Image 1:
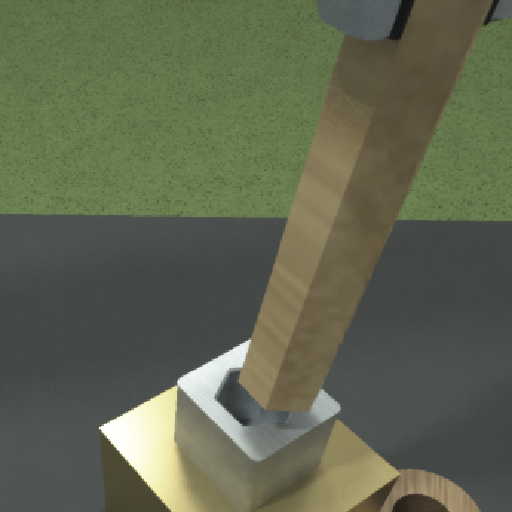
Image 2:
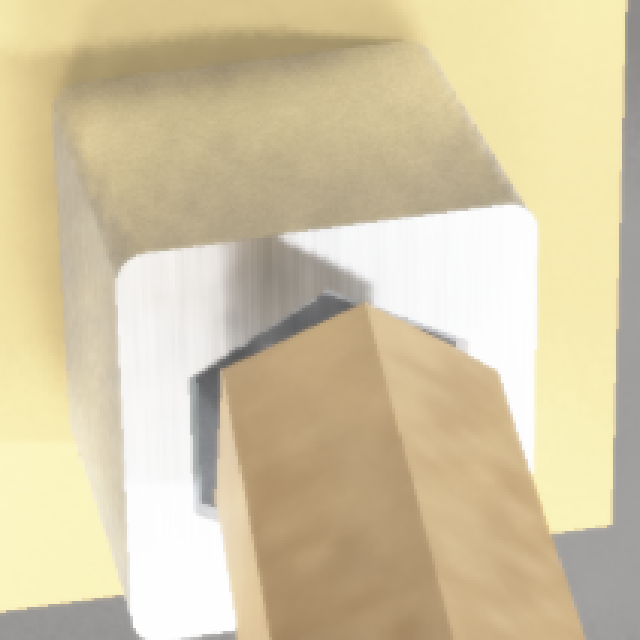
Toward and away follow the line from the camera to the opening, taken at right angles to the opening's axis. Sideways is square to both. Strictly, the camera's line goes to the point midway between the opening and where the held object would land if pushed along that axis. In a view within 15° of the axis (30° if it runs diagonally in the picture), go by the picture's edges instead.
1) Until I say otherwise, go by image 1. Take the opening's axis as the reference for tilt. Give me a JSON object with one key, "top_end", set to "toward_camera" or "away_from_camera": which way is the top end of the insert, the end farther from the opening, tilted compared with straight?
{"top_end": "away_from_camera"}
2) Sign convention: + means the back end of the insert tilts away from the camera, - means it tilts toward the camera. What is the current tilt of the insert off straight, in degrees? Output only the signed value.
+6
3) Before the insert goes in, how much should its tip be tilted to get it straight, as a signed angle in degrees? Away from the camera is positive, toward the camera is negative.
+6°
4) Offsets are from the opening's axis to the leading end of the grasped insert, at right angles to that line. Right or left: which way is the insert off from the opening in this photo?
It's off to the right.
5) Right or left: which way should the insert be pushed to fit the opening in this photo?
It should be pushed to the left.
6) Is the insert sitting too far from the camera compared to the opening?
No
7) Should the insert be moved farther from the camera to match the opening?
Yes
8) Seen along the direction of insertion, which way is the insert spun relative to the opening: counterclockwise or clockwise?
It's spun clockwise.
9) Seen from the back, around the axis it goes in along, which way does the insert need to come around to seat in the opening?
Counterclockwise
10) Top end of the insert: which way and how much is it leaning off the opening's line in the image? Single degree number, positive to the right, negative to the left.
5°
